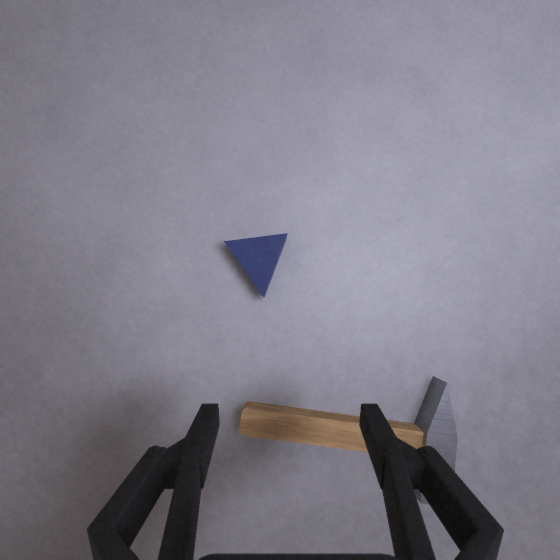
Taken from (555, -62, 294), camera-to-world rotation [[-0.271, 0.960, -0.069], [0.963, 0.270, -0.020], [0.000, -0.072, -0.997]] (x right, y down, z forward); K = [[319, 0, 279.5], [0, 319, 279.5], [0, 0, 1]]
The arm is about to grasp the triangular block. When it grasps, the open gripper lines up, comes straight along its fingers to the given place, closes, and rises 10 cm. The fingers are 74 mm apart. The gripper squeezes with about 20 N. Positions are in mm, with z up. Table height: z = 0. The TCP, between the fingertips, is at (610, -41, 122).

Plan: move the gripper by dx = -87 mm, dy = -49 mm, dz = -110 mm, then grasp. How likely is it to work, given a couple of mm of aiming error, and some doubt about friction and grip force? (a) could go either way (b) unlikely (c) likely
a

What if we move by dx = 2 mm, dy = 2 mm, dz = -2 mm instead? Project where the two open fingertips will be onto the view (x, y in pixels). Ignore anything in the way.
(222, 418) and (362, 418)

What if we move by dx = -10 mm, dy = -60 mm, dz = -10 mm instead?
(125, 361) and (257, 362)
